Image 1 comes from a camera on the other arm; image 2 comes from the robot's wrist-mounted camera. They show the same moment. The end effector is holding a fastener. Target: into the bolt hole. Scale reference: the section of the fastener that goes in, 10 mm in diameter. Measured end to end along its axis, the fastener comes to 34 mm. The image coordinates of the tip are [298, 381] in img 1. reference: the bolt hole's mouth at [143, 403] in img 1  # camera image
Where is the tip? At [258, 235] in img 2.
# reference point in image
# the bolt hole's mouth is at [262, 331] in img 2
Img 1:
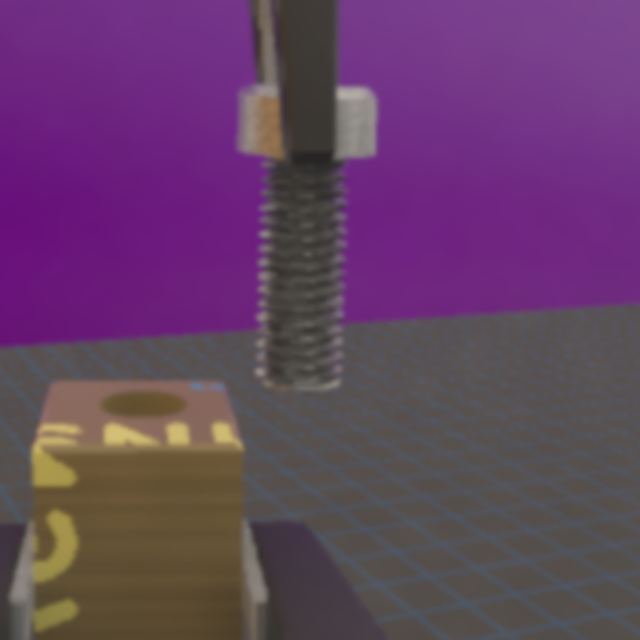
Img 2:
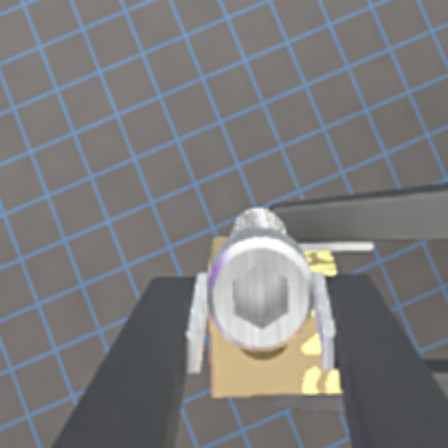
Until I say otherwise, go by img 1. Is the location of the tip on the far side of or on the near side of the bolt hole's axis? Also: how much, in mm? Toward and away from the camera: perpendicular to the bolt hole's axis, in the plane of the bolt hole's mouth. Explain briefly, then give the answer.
Img 1: tip at [298, 381], bolt hole at [143, 403]
Img 2: tip at [258, 235], bolt hole at [262, 331]
Let g be the gap along the axis, d the offset away from img 1's camera, and s the offset to the right in img 1
s ≈ 17.8 mm
In img 1 it looks 2.4 mm out along the axis: 0.96 g + 0.29 d - 0.02 s = 2.4
In img 2 it looks -0.5 mm across the axis (right is positive): -1.0 d + 0.06 s = -0.5
Solving: g = 2.4 mm, d = 1.6 mm
Final answer: Far side, 1.6 mm

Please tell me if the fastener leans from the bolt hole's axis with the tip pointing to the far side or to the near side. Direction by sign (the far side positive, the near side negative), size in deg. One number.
0

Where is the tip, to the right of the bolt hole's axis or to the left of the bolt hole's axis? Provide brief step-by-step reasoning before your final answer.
Tip at [298, 381], bolt hole at [143, 403]
Gap along the axis ≈ 2.5 mm
Pushed straight in, it lands at [298, 402]
Its miss has a component of 155.2 px right
Scale that way ≈ 8.71 px/mm
Offset = 155.2 / 8.71 = 17.8 mm
Final answer: Right
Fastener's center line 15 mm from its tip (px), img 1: [302, 252]
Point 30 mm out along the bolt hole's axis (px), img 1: [142, 143]
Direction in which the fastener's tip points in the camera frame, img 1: [-0.02, 1.00, 0.06]
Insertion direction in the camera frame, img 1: [0.00, 1.00, 0.05]
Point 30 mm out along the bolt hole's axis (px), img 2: [264, 412]
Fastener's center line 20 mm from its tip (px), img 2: [259, 267]
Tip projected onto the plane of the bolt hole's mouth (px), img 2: [258, 231]

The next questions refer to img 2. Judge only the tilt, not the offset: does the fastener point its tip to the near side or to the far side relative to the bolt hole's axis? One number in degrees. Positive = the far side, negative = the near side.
1
